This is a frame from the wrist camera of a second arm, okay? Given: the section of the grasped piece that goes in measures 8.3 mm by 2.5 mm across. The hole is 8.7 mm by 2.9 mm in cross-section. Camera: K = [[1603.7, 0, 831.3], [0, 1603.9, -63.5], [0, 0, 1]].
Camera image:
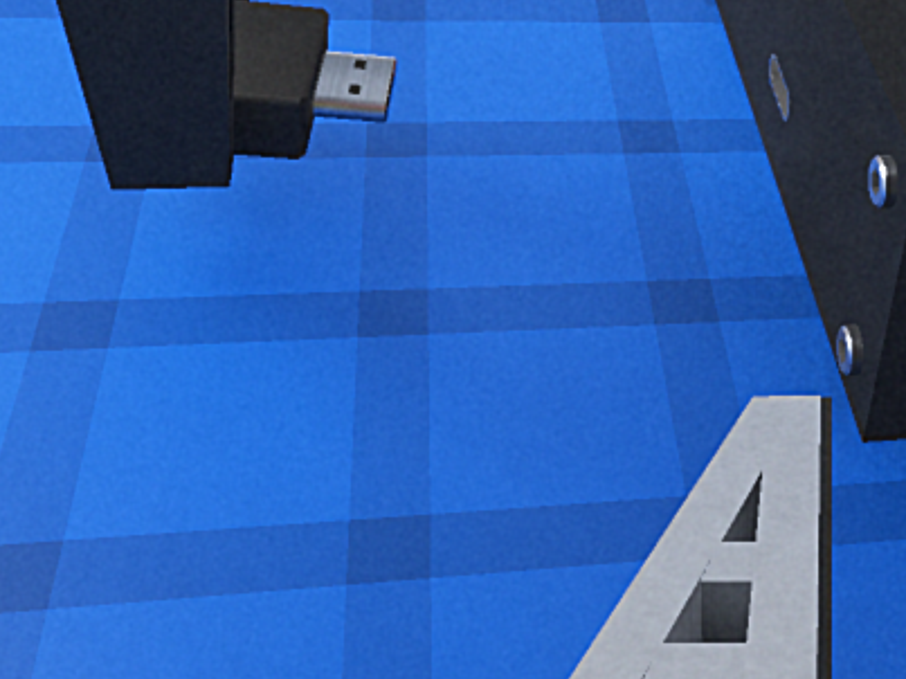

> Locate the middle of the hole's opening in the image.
[779, 86]

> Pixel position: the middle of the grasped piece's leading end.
[392, 89]

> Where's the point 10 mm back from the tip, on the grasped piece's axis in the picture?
[284, 80]

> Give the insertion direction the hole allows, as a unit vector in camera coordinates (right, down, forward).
[0.96, 0.01, 0.27]

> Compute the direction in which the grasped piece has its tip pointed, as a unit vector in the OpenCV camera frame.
[0.97, 0.11, 0.20]

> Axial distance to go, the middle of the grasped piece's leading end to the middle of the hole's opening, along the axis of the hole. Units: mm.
39 mm

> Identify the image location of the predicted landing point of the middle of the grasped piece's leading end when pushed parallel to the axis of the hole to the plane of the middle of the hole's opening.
[784, 85]

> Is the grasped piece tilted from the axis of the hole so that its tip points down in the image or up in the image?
Down

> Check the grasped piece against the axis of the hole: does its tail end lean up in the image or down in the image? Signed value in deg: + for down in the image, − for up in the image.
-6

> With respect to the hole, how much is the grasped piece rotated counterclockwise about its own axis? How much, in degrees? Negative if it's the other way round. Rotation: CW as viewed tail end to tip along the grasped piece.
-7

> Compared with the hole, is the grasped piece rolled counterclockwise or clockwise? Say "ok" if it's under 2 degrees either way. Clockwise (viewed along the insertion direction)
Clockwise

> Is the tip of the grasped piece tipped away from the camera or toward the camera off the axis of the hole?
Toward

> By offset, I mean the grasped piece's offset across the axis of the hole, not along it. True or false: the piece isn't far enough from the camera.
True

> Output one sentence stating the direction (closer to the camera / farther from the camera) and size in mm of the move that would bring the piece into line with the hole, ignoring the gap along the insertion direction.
Move it 2 mm farther from the camera.

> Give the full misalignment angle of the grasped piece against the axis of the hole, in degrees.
7
